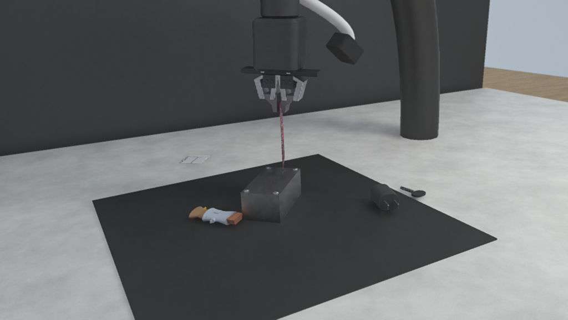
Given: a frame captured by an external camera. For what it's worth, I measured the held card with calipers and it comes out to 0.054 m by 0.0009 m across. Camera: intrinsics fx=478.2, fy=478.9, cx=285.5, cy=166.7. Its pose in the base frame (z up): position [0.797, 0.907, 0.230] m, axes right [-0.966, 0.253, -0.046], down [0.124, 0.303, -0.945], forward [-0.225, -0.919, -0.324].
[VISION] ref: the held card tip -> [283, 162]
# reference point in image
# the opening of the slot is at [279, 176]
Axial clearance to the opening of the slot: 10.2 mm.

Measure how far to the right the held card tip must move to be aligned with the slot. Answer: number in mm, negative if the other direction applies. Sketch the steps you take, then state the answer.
Tip at [283, 162], slot at [279, 176]
Gap along the axis ≈ 10.2 mm
Pushed straight in, it lands at [284, 169]
Its miss has a component of 5.2 px to the right
Scale that way ≈ 0.74 px/mm
Offset = 5.2 / 0.74 = 7.0 mm
=> -7.0
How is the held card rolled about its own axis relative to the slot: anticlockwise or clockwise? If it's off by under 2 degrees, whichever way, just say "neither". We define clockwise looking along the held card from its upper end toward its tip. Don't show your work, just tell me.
anticlockwise
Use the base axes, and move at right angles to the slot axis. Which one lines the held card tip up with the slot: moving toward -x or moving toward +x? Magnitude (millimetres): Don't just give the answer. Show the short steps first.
Move to the right ≈ -7.1 mm, along [-0.97, 0.23, 0.00]
Move away from the viewer ≈ -28.0 mm, along [-0.23, -0.97, 0.00]
x: -7.1 × -0.97 + -28.0 × -0.23 = 13.3 mm
=> 13.3 mm +x
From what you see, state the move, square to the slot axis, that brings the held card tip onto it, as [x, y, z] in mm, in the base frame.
[13.3, 25.6, 0.0]
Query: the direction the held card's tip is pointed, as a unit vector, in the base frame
[0.00, 0.00, -1.00]
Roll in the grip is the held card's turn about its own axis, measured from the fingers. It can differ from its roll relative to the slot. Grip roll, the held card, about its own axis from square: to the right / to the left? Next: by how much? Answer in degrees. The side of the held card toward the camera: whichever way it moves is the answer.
16 degrees right
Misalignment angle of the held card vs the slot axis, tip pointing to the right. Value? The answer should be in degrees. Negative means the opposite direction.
0
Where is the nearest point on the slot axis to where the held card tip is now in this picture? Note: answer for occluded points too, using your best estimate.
[278, 169]
